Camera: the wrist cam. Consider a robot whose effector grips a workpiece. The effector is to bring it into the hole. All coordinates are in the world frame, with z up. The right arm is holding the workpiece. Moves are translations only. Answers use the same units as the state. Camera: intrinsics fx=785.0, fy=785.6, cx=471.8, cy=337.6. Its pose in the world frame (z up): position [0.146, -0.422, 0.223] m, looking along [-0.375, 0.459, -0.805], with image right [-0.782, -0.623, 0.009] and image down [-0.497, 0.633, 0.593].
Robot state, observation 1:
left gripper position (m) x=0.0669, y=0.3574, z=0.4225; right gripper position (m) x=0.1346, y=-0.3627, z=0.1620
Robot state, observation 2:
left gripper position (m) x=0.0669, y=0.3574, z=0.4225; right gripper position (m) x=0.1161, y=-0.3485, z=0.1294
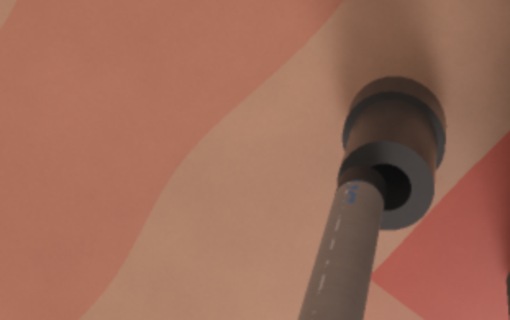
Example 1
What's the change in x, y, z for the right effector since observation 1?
x=-0.0185, y=0.0142, z=-0.0326
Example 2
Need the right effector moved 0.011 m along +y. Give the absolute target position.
x=0.1161, y=-0.3375, z=0.1294
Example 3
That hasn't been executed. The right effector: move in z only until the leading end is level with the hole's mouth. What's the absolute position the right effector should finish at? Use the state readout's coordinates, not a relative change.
x=0.1161, y=-0.3485, z=0.1270
